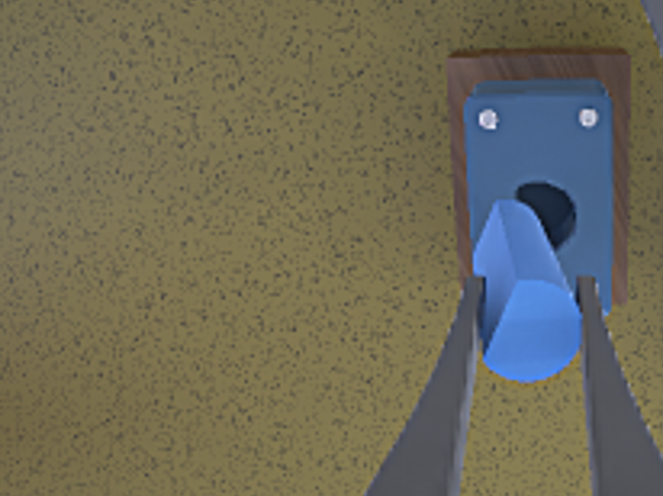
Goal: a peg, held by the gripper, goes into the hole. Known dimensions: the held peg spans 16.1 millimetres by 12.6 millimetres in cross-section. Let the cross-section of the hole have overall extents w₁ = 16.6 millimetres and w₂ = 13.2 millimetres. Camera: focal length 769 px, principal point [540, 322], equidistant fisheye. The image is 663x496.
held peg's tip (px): [504, 236]
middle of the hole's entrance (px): [538, 218]
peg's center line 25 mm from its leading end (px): [513, 272]
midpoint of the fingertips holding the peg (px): [530, 287]
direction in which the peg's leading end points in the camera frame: [-0.11, -0.37, 0.92]
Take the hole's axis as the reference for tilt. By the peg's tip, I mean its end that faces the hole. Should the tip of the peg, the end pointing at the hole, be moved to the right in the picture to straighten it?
Yes
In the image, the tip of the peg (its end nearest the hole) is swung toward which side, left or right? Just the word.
left
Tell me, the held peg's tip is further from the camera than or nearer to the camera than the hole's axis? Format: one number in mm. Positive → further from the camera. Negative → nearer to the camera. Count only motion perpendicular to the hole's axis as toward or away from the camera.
0.6
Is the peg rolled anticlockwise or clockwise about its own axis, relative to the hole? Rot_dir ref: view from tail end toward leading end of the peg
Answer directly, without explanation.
clockwise
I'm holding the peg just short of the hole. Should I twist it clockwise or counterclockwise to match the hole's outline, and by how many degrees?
Counterclockwise, 25 degrees.
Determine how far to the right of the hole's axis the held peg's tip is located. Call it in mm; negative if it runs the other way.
-7.1
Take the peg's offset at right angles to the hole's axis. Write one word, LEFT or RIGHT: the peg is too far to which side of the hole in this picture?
LEFT
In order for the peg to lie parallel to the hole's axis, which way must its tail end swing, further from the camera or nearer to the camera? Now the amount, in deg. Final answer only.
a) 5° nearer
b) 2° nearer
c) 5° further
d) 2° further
c
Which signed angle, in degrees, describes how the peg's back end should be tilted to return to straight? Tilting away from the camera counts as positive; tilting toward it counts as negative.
+5°
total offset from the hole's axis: 7.2 mm
